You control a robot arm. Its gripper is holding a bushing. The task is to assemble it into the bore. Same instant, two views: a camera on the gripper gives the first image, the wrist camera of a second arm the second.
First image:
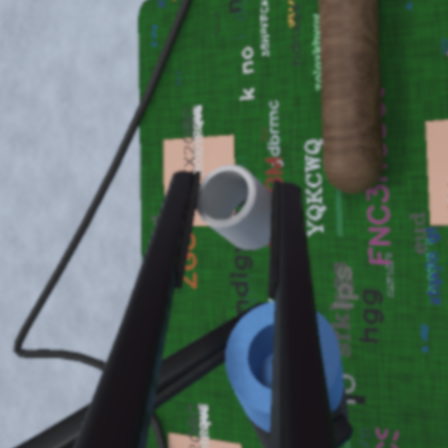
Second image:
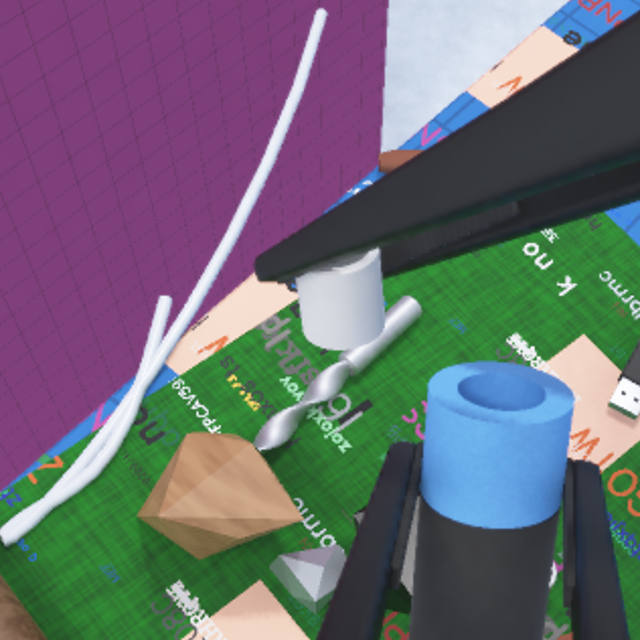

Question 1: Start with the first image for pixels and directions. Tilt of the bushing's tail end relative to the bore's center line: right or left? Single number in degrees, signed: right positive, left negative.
-17
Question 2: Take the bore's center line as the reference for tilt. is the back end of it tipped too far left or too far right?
left
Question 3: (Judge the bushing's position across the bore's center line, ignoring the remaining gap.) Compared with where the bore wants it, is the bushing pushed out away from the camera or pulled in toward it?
Pushed out
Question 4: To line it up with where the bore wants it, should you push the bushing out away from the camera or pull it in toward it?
Pull in
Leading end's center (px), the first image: (253, 219)
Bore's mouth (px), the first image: (282, 355)
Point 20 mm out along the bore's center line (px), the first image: (272, 324)
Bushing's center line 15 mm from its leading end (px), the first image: (226, 196)
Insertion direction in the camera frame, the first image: [0.12, 0.54, 0.83]
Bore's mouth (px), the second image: (501, 391)
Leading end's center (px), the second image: (344, 324)
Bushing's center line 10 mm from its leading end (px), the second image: (338, 277)
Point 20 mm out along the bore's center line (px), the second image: (513, 278)
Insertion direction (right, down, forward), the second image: [-0.10, 0.91, 0.40]
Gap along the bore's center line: 4.3 mm
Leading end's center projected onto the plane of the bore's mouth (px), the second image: (343, 347)
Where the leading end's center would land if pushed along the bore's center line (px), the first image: (256, 227)
